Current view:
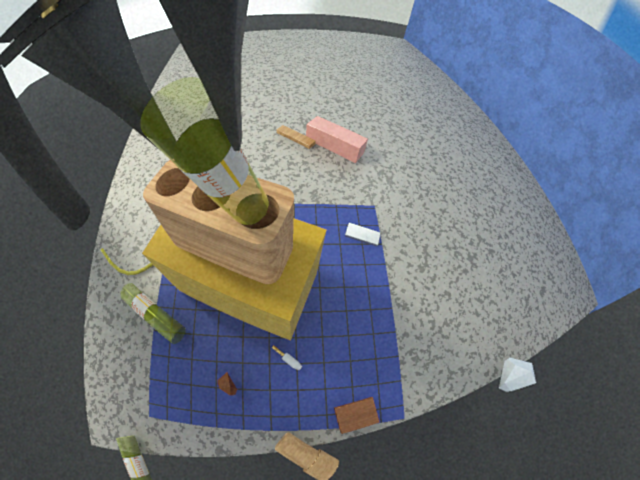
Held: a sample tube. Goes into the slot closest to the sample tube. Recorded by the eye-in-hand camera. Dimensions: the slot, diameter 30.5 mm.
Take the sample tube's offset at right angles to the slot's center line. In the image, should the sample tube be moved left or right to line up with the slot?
Right
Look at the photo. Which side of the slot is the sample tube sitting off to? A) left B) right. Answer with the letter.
A
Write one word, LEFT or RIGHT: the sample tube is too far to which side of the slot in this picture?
LEFT
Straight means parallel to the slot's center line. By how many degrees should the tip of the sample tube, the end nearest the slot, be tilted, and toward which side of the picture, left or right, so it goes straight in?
10.6° to the left
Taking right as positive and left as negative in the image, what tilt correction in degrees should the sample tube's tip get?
-10.6°
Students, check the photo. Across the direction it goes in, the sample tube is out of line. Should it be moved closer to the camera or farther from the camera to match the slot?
Closer
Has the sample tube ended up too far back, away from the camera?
Yes
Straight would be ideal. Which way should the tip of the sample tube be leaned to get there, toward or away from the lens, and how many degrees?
Toward the lens, 16.0°
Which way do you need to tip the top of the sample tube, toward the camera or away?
away
